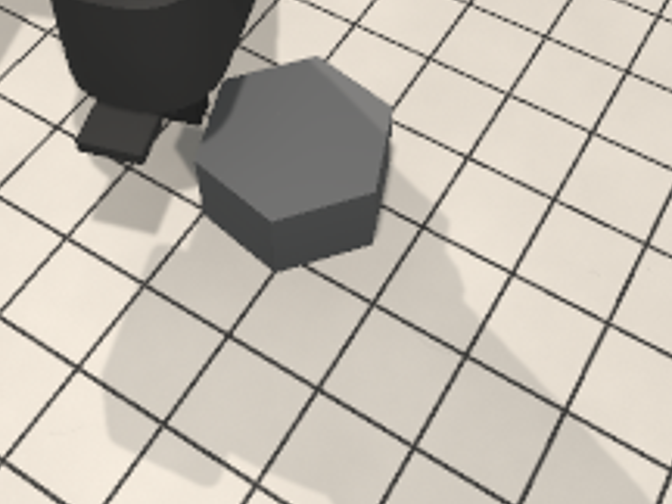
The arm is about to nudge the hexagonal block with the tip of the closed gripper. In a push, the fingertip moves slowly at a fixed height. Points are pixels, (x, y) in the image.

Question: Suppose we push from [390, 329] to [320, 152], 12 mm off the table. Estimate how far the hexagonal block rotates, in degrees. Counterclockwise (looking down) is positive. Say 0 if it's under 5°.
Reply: 29

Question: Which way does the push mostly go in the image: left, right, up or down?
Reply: up
